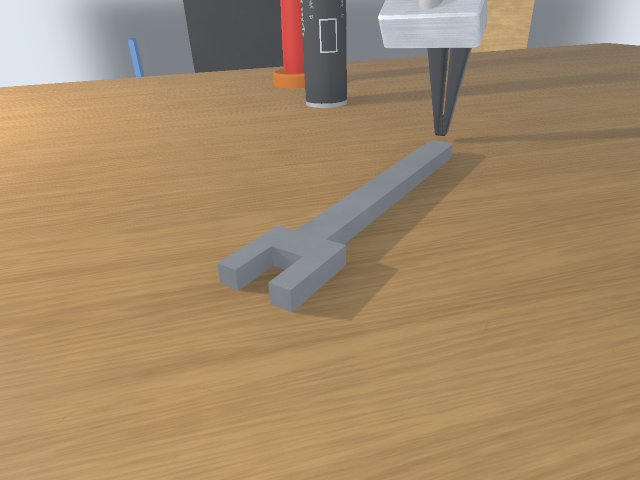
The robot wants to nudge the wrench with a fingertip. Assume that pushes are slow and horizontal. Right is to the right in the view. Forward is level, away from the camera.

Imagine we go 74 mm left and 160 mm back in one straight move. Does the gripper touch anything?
Yes.
